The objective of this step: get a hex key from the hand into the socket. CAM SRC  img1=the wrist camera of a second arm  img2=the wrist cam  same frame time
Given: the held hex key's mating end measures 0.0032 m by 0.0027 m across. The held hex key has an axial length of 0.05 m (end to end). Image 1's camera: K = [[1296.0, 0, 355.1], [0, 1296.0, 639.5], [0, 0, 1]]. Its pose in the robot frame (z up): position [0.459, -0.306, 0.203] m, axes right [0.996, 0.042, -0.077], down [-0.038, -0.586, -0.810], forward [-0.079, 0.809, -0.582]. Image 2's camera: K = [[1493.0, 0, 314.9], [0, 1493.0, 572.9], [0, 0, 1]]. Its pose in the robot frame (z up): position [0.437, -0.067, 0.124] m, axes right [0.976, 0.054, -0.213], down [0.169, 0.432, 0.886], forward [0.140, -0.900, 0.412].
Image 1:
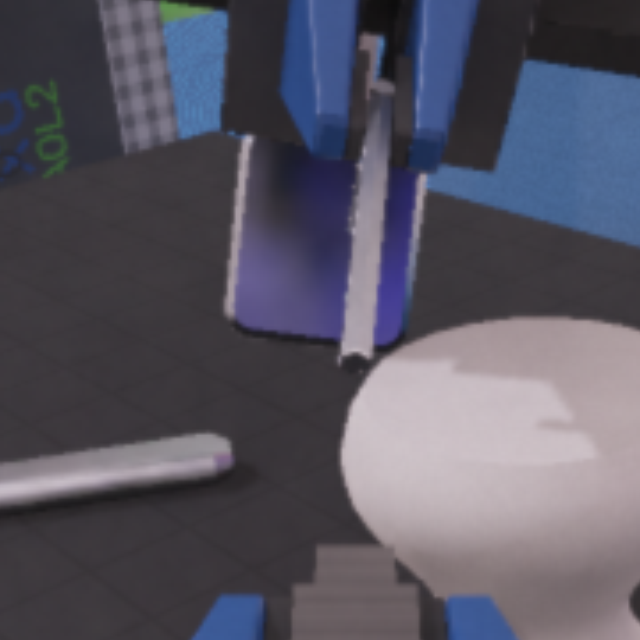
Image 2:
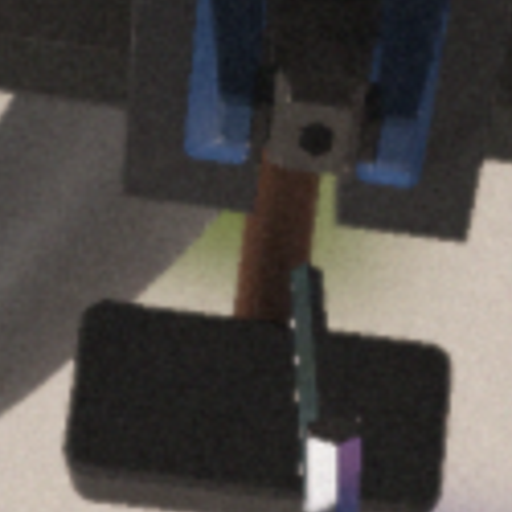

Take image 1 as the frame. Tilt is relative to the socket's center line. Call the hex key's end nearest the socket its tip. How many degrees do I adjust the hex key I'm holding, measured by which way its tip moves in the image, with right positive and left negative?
3°

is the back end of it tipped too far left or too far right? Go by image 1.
right

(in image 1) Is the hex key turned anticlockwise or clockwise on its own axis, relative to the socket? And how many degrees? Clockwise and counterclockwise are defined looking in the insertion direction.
Unclear from this view: probably between 1° clockwise and 26° anticlockwise. A closer look or another angle would help.
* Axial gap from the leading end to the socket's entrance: 24.6 mm
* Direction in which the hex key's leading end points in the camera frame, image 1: [-0.06, 0.76, -0.64]
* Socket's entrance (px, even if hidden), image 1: [355, 578]
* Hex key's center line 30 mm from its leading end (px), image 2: [321, 481]

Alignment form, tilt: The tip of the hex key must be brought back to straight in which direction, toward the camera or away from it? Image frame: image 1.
The tip must be brought back 8° toward the camera.

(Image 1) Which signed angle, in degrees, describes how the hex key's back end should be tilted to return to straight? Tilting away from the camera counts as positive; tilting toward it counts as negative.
+8°
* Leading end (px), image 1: [355, 362]
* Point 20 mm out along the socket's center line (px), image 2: [315, 201]
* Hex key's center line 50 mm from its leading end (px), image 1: [381, 94]

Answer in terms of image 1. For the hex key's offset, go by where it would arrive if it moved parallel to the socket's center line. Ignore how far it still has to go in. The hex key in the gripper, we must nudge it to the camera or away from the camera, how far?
Away from the camera, 5.3 mm.

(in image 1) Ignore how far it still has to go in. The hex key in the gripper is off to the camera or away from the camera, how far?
To the camera, 5.3 mm.
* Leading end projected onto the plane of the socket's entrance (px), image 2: [308, 191]
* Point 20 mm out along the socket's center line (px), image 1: [355, 439]
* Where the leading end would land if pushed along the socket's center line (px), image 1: [355, 525]
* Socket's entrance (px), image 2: [316, 139]
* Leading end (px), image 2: [307, 277]
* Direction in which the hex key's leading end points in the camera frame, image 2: [-0.04, -0.64, 0.77]

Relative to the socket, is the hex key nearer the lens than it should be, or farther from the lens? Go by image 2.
Farther

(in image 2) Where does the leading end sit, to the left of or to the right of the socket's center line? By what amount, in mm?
Left, 0.7 mm
